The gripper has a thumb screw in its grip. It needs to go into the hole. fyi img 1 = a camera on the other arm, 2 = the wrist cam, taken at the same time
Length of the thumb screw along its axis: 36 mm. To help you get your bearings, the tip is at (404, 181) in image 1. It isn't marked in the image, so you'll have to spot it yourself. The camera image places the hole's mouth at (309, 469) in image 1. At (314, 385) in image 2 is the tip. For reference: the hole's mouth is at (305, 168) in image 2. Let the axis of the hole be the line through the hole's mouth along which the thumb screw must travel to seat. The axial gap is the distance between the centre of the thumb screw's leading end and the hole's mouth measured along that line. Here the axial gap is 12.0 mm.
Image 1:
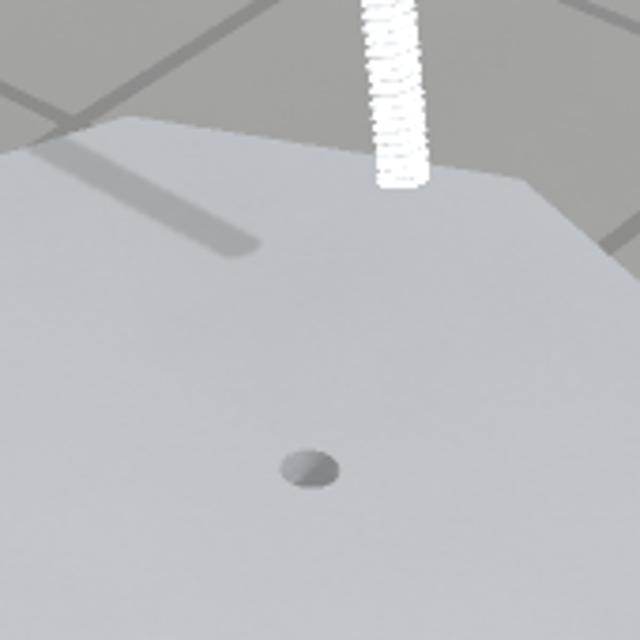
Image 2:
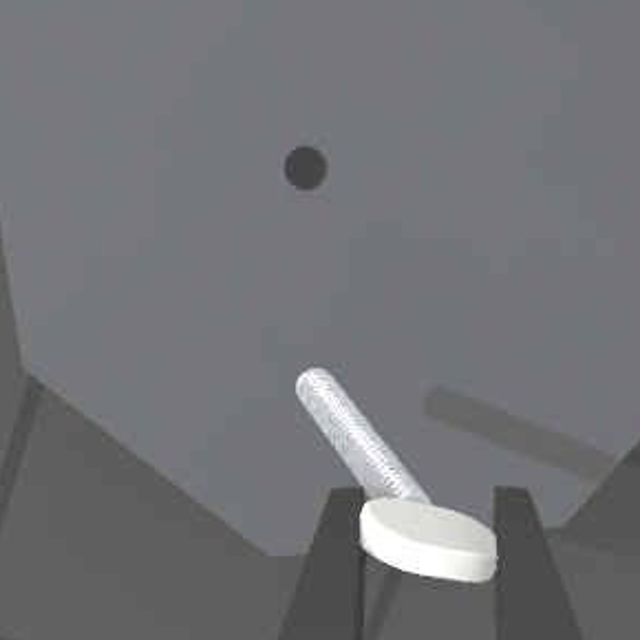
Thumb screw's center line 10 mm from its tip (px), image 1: (392, 48)
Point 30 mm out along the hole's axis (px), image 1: (344, 115)
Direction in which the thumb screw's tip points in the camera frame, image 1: [0.17, 0.86, 0.48]
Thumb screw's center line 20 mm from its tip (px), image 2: (380, 473)
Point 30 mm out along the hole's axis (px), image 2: (315, 174)
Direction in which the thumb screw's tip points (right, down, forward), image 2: [-0.36, -0.47, 0.81]
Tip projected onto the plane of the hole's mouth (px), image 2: (310, 366)
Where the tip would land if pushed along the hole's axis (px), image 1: (389, 312)
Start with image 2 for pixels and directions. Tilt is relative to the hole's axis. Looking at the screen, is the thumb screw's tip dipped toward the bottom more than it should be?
No
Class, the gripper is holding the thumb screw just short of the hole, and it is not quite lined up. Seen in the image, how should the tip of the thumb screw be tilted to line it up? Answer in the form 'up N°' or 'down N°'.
down 13.2°
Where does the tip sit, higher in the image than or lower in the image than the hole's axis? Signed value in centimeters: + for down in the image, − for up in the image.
2.06
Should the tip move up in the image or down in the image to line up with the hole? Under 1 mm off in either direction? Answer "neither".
Up
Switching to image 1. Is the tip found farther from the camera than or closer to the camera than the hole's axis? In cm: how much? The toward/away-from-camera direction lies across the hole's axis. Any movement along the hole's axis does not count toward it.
2.01 cm farther
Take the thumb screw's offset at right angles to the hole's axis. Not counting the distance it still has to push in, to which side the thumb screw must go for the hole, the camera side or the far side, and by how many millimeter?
To the camera side, 20.1 mm.
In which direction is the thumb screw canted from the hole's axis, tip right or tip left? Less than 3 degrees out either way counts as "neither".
Right
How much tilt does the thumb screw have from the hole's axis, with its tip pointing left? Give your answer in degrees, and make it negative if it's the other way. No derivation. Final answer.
-11.3
